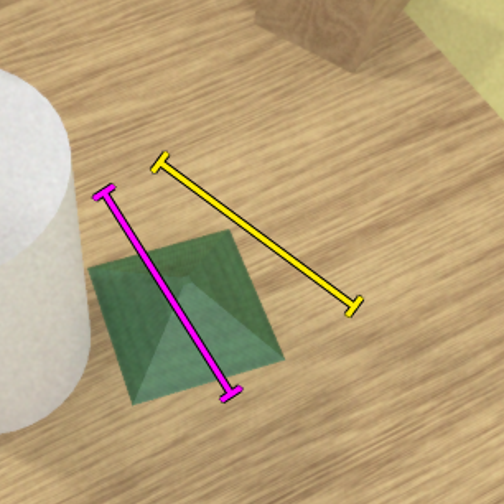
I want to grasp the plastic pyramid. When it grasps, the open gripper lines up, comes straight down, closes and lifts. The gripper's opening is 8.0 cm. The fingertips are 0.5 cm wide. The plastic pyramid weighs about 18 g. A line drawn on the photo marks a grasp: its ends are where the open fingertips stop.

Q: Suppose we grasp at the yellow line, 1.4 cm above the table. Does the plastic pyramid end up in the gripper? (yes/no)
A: no
